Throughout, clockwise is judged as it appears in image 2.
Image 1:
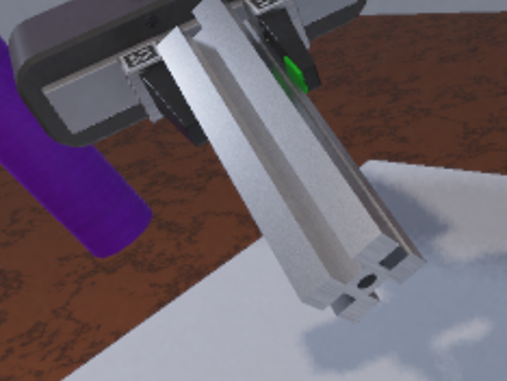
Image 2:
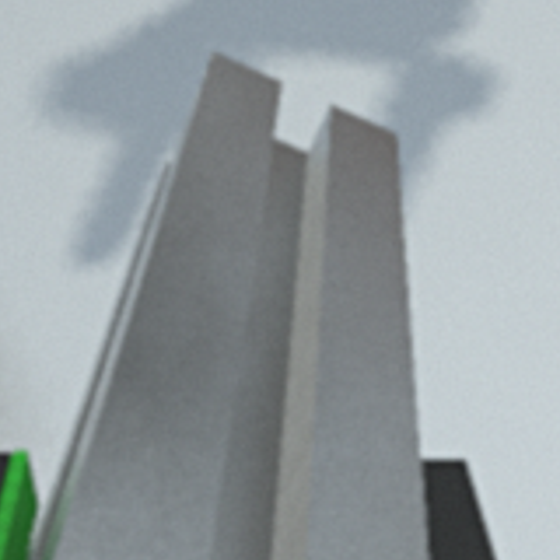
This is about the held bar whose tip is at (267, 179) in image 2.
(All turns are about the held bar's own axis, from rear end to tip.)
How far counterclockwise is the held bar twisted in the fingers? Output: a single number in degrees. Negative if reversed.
-24.0
